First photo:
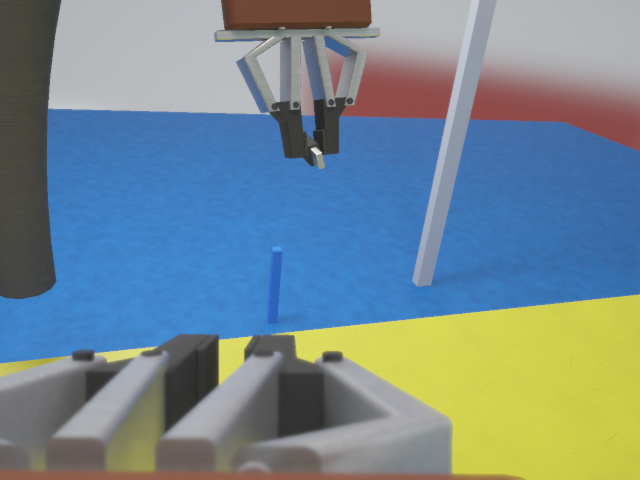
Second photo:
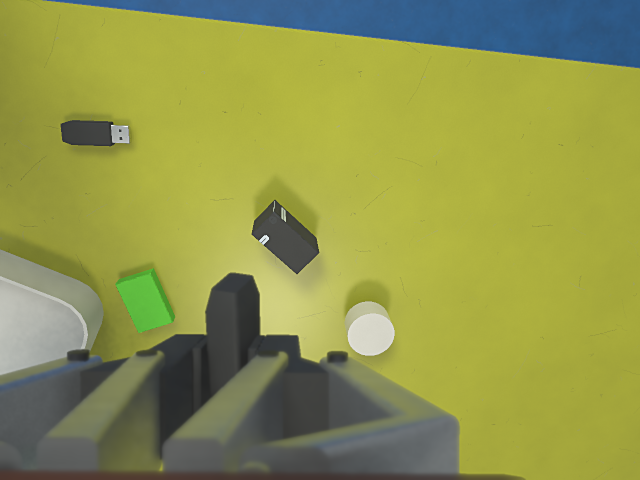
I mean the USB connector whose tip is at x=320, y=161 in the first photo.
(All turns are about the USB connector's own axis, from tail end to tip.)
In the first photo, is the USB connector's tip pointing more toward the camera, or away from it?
Toward

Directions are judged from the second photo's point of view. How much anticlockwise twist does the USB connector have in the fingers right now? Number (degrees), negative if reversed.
-15

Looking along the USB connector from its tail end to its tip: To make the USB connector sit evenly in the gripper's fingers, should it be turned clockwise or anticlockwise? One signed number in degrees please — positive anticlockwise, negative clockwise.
15

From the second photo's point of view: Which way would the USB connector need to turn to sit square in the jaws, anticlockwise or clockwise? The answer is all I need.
Anticlockwise
